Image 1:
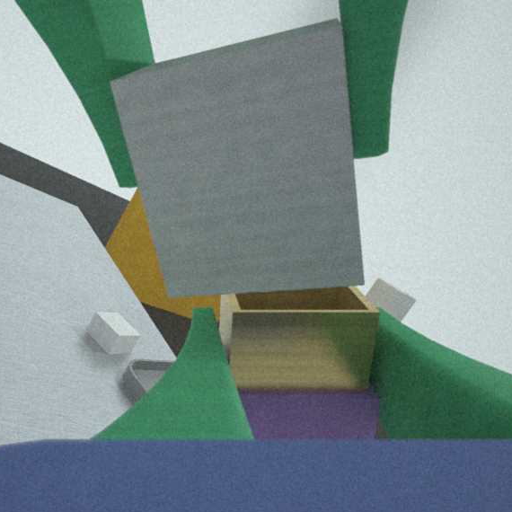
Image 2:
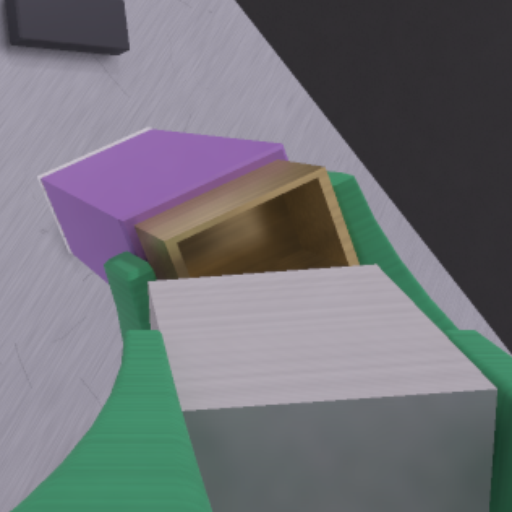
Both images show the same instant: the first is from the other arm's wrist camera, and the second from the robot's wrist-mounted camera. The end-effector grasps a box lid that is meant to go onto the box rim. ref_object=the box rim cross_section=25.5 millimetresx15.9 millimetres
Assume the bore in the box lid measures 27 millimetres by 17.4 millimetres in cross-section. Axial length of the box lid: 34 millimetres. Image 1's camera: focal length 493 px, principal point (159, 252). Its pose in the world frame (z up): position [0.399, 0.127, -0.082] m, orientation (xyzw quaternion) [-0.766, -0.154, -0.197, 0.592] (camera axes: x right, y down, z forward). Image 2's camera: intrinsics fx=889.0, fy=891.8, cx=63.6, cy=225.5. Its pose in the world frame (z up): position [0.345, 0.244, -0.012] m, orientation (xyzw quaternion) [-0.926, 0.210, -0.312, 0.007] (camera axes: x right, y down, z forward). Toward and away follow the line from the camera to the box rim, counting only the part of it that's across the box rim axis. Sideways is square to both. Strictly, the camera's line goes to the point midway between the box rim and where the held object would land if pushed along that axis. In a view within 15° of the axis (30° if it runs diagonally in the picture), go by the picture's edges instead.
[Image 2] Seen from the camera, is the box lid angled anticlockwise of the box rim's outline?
No

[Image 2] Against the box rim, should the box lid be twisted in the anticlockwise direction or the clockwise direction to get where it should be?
anticlockwise

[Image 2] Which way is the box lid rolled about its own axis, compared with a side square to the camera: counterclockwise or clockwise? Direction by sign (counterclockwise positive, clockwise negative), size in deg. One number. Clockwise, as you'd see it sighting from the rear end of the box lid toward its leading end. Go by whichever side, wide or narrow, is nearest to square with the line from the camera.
-23

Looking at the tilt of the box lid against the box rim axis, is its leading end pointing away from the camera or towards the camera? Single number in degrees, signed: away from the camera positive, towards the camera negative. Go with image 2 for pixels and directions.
6

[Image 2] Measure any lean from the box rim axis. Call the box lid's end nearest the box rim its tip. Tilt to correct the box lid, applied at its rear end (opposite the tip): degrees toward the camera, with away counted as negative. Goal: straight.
-6°

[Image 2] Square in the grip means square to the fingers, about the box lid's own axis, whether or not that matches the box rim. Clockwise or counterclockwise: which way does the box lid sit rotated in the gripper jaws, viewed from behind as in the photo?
Counterclockwise

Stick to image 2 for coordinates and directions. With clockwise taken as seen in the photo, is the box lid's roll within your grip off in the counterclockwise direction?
Yes

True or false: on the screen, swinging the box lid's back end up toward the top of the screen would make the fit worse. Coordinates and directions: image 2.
False

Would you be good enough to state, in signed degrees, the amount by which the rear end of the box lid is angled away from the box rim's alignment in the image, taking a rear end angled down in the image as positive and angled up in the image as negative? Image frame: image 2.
+13°

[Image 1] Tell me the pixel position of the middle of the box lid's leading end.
(266, 262)

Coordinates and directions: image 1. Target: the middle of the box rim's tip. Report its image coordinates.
(294, 293)

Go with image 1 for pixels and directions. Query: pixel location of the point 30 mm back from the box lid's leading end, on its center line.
(233, 78)

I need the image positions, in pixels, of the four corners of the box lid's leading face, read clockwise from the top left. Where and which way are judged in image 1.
(195, 245), (356, 228), (365, 286), (168, 298)

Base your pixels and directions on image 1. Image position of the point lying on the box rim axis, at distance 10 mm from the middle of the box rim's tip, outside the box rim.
(299, 242)

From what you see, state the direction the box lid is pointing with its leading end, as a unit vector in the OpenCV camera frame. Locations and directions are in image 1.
[0.24, 0.89, 0.39]

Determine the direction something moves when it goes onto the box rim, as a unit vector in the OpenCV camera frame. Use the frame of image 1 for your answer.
[0.00, 0.94, 0.33]

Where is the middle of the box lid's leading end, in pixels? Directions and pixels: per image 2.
(262, 342)

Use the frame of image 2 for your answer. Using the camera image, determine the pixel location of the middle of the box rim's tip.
(264, 254)

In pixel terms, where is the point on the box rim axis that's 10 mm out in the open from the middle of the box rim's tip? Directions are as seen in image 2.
(296, 267)

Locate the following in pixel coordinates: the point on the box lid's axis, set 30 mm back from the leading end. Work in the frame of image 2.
(324, 468)

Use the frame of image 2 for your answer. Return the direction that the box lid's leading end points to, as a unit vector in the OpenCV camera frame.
[0.01, -0.30, 0.96]

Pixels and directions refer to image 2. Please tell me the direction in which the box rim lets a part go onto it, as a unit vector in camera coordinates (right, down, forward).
[-0.19, -0.14, 0.97]

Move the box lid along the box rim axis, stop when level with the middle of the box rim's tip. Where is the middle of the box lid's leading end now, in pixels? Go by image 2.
(236, 325)

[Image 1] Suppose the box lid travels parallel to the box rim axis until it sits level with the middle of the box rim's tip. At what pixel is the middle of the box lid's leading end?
(262, 311)

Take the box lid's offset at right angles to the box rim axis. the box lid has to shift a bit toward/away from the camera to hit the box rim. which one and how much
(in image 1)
away, 9.4 mm

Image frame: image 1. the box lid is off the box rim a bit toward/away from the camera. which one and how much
toward, 9.4 mm
